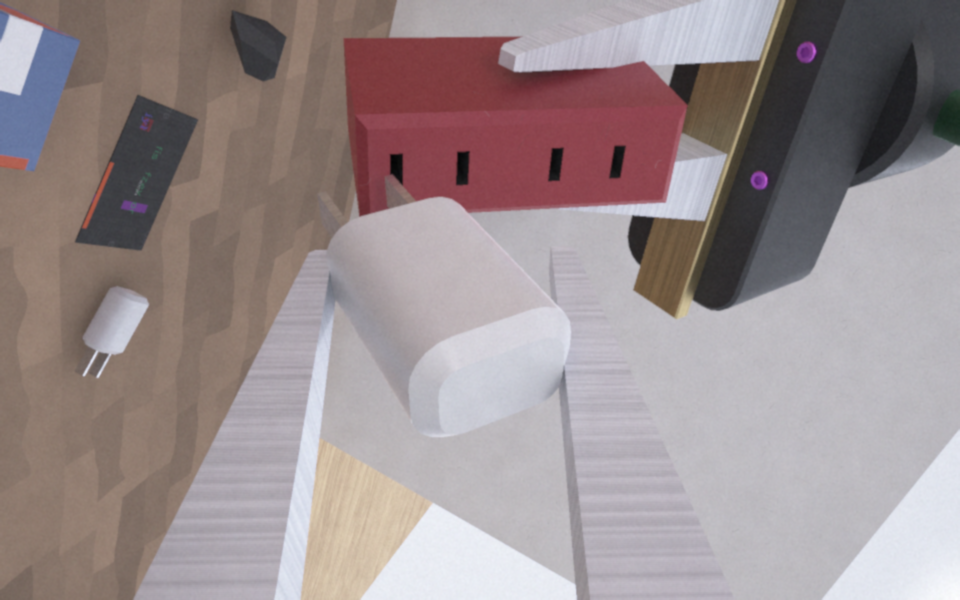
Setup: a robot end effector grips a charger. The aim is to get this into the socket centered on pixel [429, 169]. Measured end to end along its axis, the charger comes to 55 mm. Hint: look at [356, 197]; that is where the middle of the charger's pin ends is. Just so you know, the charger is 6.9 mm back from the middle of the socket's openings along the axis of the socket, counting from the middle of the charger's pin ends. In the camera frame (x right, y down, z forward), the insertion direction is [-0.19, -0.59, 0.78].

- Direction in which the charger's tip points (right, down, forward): [-0.46, -0.54, 0.70]
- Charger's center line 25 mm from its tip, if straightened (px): [366, 276]
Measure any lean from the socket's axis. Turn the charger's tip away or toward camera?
away
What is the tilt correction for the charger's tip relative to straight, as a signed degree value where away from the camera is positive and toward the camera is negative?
+3°
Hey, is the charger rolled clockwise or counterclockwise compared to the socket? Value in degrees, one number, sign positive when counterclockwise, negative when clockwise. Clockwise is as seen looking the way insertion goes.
4
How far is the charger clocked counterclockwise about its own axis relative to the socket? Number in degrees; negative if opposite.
4
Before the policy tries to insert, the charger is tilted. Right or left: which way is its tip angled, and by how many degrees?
Left, 17 degrees
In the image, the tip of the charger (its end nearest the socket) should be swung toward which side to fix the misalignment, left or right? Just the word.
right
